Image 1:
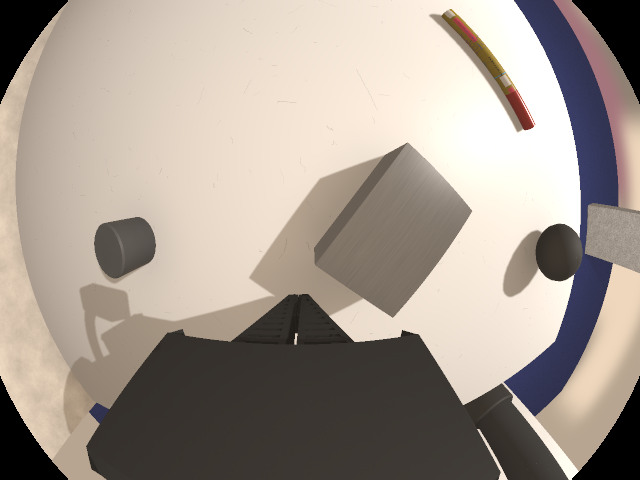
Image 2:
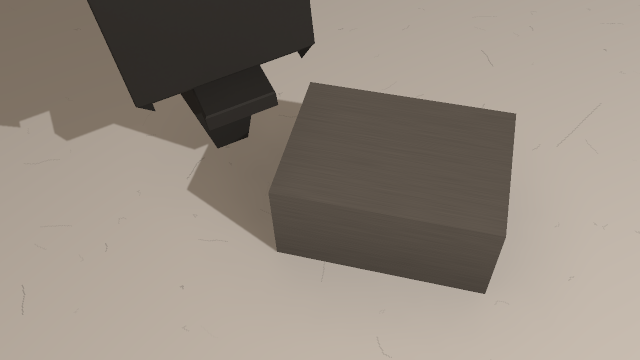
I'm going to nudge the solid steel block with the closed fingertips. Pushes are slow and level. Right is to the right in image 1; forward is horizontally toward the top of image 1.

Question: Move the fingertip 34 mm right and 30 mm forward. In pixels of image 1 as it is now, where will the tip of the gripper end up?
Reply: (352, 258)

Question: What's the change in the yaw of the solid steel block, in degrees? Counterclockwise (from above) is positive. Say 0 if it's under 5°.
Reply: 0
